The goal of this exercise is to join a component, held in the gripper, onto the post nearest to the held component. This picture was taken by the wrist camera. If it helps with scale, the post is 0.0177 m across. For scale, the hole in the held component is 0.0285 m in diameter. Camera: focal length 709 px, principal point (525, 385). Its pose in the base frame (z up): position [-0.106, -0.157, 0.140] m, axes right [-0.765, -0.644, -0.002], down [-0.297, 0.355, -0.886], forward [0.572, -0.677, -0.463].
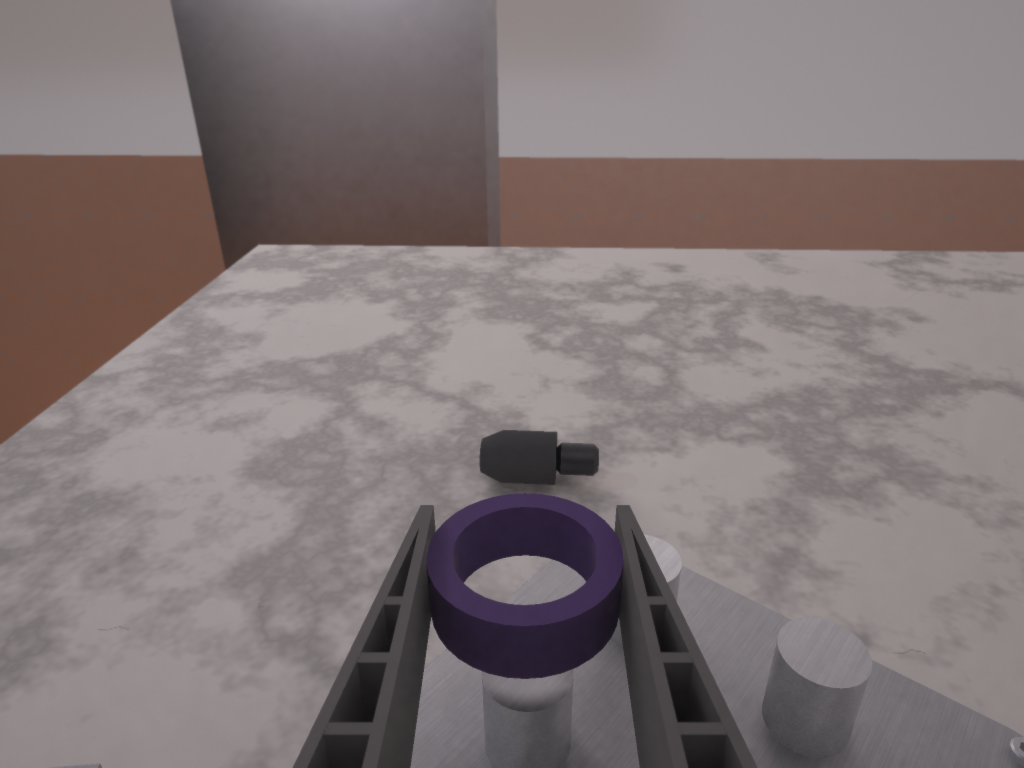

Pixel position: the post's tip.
(527, 672)
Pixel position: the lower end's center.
(525, 602)
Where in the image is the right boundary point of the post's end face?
(573, 672)
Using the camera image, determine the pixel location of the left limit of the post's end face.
(481, 672)
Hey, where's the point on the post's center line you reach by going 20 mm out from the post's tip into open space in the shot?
(527, 594)
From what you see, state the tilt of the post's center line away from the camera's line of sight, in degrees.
40 degrees
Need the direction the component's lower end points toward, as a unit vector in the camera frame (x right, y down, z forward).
[0.01, 0.89, 0.46]
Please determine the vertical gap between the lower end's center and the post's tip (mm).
5.8 mm
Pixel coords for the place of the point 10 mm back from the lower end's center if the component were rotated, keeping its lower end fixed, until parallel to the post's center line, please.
(525, 564)
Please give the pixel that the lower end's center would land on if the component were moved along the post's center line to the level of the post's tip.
(525, 623)
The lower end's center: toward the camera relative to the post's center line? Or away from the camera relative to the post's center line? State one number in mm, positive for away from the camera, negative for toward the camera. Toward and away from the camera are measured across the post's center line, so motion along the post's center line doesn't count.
12.4
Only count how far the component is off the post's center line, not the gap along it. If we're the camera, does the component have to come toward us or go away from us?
toward us
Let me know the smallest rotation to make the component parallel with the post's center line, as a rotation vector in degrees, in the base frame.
[0, 0, 0]
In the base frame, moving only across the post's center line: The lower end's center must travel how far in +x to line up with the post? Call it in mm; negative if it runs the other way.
-8.3
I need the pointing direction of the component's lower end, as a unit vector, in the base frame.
[-0.01, 0.00, -1.00]
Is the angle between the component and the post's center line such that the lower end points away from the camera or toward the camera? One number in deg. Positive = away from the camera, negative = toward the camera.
0
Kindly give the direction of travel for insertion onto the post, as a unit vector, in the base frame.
[0.00, 0.00, -1.00]
